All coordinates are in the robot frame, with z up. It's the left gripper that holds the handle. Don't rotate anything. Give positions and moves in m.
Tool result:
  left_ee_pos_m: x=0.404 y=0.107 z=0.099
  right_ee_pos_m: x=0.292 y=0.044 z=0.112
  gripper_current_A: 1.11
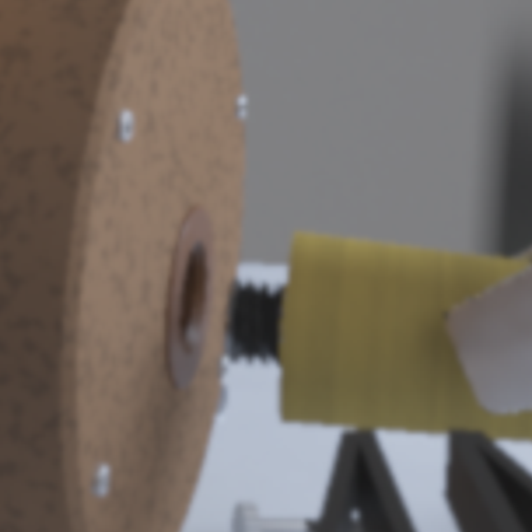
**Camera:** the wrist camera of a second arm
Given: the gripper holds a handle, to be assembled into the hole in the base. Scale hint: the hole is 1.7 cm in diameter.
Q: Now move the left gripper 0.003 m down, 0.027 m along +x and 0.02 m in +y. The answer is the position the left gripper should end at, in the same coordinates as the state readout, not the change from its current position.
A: x=0.431 y=0.127 z=0.096
